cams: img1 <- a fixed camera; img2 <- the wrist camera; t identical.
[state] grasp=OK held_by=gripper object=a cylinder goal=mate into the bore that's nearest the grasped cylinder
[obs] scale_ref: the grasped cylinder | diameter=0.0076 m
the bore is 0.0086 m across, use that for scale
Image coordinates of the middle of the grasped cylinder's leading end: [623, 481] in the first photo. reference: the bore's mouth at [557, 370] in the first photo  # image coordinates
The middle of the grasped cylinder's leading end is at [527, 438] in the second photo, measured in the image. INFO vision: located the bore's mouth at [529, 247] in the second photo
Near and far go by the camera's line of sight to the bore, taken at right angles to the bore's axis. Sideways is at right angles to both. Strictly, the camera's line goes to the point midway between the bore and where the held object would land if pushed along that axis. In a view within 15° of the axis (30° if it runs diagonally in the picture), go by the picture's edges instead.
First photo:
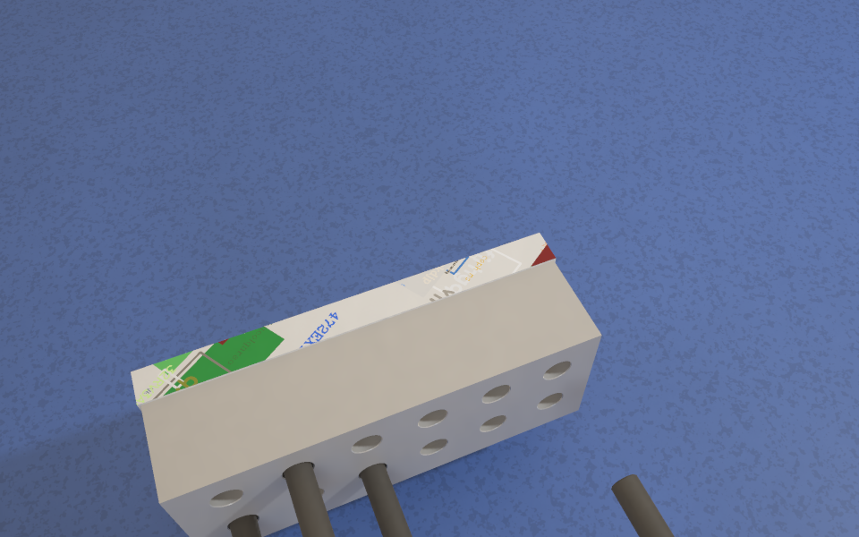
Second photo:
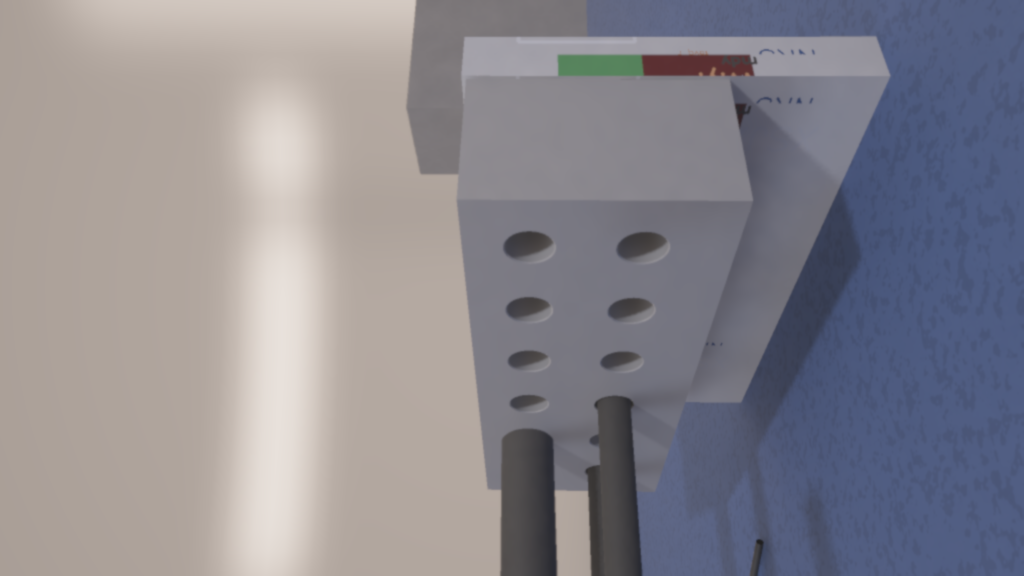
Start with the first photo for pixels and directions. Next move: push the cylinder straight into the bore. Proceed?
Yes. It's lined up and straight, so slide it straight in.
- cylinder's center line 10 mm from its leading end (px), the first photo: [644, 516]
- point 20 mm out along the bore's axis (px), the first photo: [592, 430]
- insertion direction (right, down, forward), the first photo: [-0.38, -0.74, 0.56]
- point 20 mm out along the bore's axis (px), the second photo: [528, 348]
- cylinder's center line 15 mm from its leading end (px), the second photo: [528, 540]
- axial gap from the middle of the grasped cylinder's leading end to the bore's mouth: 35.5 mm
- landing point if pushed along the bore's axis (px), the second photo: [529, 246]
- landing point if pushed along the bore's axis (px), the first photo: [558, 370]
